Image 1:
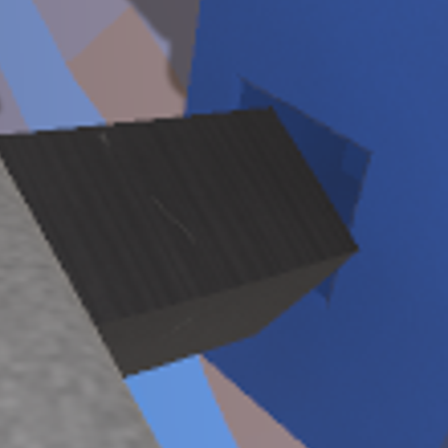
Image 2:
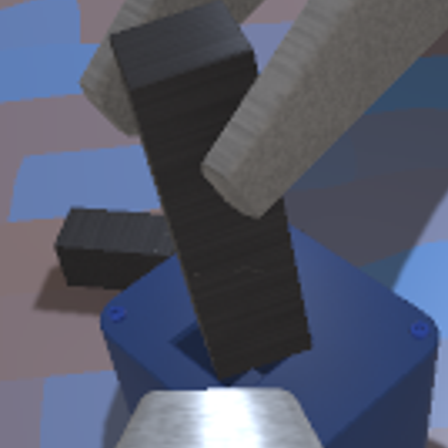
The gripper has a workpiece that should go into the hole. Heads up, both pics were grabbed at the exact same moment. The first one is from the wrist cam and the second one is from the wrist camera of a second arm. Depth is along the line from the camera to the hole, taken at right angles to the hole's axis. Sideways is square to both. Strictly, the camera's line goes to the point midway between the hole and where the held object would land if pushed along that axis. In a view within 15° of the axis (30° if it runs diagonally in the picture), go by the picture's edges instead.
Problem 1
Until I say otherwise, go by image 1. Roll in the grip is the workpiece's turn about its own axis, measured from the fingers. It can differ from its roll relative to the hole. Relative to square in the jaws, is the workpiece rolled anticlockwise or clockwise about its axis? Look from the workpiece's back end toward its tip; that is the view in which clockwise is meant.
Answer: Clockwise
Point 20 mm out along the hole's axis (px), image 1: [162, 237]
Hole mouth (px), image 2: [240, 339]
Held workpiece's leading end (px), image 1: [267, 223]
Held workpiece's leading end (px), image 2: [253, 334]
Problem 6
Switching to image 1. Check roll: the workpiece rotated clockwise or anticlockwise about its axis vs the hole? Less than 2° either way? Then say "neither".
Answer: Clockwise
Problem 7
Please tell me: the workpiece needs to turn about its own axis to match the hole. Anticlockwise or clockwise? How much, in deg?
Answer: 27° anticlockwise
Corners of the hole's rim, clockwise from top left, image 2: [173, 342], [242, 289], [308, 337], [238, 394]
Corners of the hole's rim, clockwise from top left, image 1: [237, 82], [363, 155], [321, 302], [211, 220]
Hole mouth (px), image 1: [281, 191]
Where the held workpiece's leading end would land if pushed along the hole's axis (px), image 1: [283, 217]
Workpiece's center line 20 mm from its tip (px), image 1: [149, 250]
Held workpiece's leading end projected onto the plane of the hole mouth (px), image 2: [254, 343]
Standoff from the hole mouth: 3.1 mm
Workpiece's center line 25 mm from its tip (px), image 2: [229, 241]
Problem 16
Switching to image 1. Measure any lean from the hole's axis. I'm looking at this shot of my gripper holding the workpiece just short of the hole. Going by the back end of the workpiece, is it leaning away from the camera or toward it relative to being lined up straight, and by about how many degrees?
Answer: Toward the camera, 6°
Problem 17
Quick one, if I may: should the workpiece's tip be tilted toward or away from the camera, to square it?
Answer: Toward
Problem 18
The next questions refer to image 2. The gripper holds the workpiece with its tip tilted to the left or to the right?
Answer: The tip is tilted to the right.
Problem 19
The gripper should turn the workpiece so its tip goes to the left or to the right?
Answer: So the tip goes to the left.
